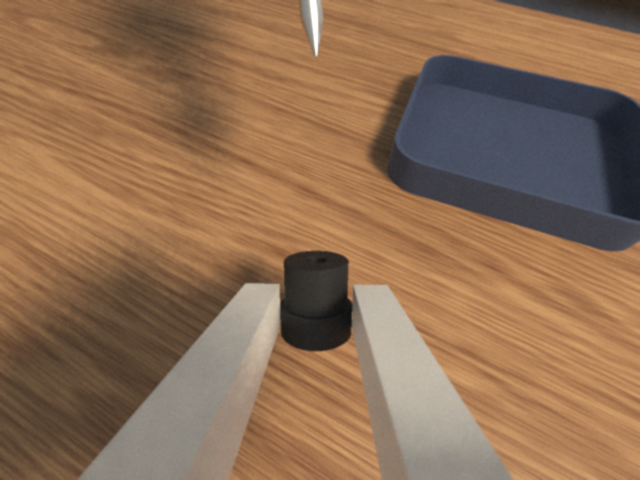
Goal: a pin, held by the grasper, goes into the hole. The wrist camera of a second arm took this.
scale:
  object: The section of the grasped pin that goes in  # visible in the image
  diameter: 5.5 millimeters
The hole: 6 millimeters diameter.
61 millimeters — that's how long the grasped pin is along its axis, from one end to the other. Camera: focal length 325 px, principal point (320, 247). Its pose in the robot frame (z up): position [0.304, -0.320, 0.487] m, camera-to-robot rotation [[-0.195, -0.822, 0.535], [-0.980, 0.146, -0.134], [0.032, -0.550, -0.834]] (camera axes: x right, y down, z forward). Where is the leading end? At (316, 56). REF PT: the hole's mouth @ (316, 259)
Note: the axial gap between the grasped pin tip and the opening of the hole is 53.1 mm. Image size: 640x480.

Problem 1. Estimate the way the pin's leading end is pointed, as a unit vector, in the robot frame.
[-0.74, 0.00, -0.67]
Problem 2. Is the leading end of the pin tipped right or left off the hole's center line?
Right
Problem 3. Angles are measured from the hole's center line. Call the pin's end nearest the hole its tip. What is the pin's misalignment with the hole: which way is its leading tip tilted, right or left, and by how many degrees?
Right, 7 degrees
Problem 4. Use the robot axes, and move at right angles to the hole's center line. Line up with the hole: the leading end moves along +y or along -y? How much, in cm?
0.00 cm
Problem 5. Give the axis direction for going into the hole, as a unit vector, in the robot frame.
[-0.64, 0.11, -0.76]
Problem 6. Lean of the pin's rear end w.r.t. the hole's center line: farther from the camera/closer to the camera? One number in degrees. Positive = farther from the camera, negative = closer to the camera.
6
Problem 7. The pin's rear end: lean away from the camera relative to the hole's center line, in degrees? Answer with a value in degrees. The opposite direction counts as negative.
6
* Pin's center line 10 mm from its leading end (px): (311, 12)
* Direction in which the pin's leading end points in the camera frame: [0.12, 0.98, 0.16]
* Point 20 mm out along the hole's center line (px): (316, 190)
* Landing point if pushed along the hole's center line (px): (316, 259)
